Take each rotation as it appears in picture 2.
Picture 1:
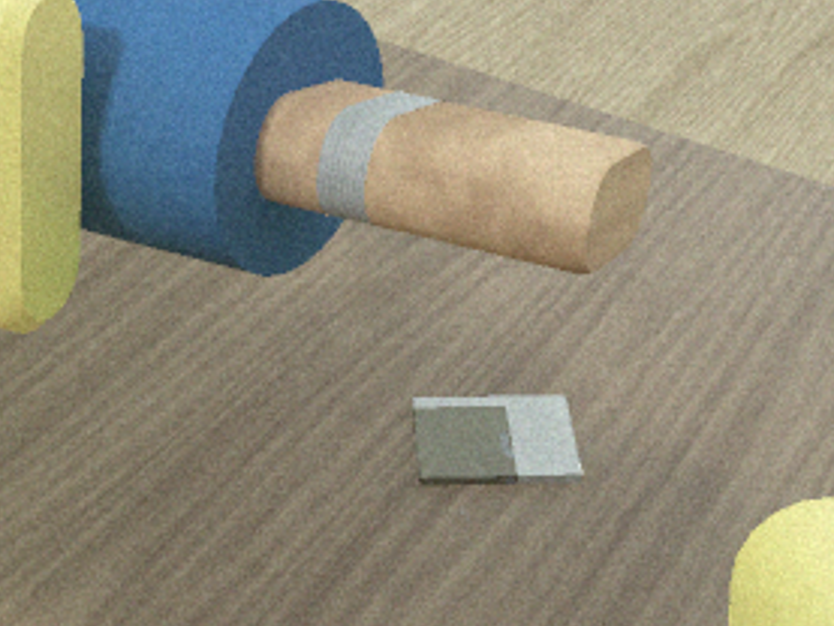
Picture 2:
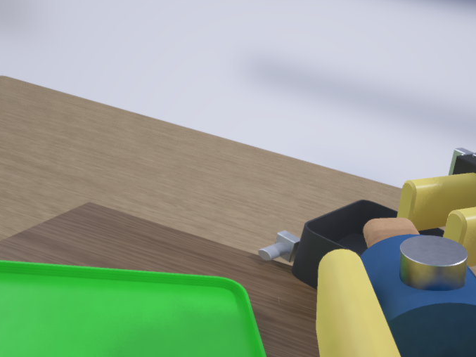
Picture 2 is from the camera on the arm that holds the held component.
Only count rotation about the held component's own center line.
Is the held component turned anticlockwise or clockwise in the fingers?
Anticlockwise
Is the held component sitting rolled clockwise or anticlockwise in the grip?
Anticlockwise
